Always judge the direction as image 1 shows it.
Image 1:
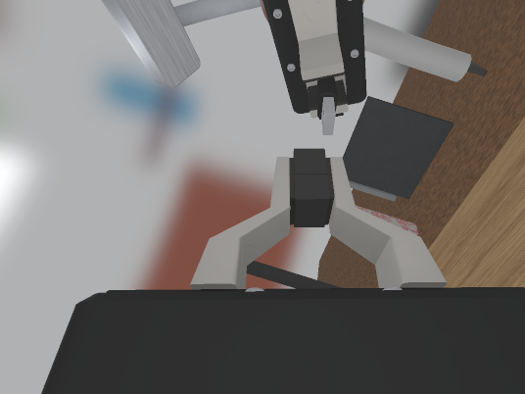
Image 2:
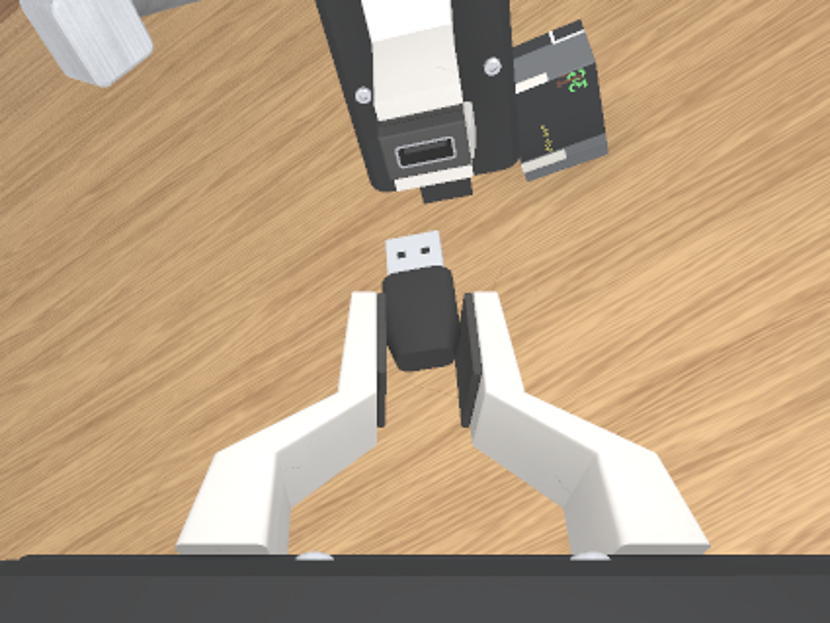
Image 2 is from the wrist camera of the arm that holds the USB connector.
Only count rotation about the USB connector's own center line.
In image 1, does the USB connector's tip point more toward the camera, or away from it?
Toward

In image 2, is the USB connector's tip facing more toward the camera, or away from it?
Away

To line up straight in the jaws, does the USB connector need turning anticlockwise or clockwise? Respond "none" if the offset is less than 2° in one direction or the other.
Anticlockwise

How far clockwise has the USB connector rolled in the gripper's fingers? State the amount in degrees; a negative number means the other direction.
13
